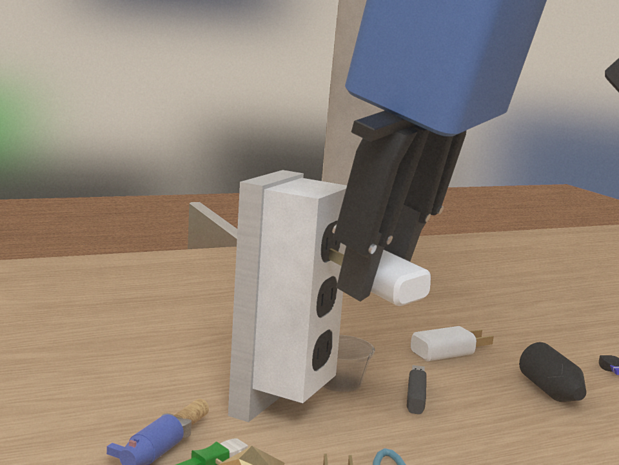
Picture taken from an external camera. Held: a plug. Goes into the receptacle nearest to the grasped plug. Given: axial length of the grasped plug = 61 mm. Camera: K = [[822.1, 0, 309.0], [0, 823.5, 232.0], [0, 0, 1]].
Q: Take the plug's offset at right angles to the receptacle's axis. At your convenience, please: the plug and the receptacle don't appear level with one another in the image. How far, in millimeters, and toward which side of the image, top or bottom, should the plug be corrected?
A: Toward the top, 4.5 mm
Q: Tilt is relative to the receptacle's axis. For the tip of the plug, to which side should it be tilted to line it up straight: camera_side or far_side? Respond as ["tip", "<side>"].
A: ["tip", "camera_side"]
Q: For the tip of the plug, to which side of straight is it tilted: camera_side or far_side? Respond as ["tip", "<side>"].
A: ["tip", "far_side"]
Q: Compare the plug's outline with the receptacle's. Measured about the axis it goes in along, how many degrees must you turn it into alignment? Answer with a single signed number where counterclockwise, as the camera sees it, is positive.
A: -7 degrees
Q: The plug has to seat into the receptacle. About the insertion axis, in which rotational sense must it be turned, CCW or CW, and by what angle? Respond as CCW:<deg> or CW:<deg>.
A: CW:7
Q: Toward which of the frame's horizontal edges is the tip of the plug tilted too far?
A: Toward the top edge
